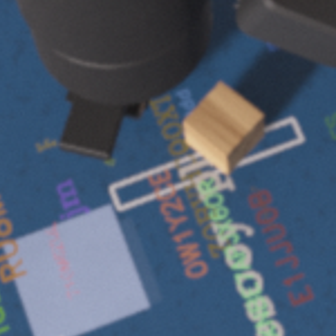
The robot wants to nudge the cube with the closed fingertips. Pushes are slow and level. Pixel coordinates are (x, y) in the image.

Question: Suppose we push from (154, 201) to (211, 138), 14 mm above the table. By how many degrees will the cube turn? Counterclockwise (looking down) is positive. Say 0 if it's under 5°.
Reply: 0
